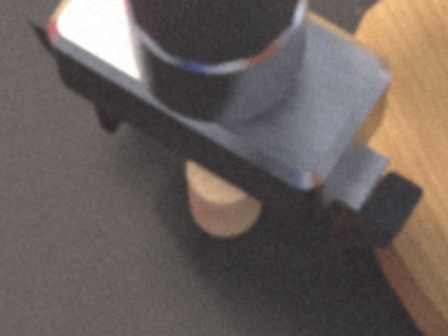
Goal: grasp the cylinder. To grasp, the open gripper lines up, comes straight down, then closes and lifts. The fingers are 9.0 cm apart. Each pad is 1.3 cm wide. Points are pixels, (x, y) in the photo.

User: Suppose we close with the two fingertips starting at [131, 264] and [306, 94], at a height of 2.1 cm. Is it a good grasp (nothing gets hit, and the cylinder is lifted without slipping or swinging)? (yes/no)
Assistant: yes
